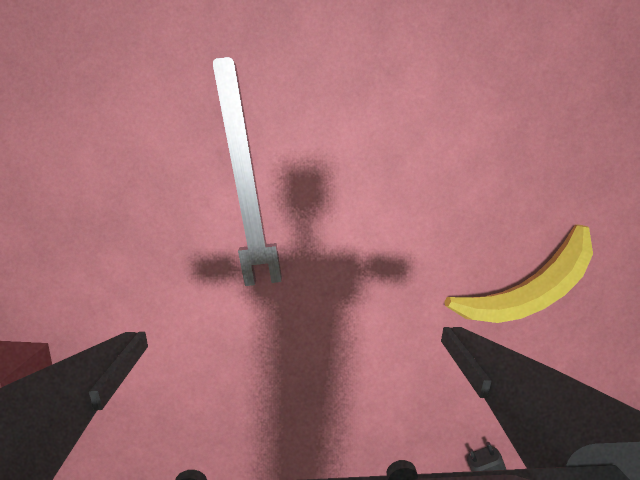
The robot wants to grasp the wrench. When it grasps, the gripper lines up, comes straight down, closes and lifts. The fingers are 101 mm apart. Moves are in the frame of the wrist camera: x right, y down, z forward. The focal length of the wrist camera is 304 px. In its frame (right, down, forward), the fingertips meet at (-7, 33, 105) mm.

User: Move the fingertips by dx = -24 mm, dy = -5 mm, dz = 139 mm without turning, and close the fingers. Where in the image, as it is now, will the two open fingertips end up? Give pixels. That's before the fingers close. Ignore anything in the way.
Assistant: (216, 274) and (343, 274)

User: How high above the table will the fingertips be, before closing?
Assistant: 4 mm

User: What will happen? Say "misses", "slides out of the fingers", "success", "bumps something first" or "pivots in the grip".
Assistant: success

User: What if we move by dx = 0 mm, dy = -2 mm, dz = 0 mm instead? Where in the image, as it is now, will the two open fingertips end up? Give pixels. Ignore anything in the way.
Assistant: (147, 334) and (441, 329)

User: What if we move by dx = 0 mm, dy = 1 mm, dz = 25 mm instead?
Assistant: (182, 321) and (418, 318)

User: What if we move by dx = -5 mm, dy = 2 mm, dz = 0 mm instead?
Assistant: (131, 345) and (426, 339)

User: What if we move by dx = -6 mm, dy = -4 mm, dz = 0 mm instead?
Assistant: (129, 326) and (424, 322)

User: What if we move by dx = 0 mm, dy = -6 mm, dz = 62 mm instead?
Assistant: (212, 289) and (397, 288)

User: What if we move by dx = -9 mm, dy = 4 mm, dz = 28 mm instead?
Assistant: (163, 326) and (396, 322)

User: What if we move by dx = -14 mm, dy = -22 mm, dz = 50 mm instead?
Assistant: (175, 261) and (375, 261)

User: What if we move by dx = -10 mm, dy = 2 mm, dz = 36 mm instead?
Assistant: (169, 316) and (389, 313)
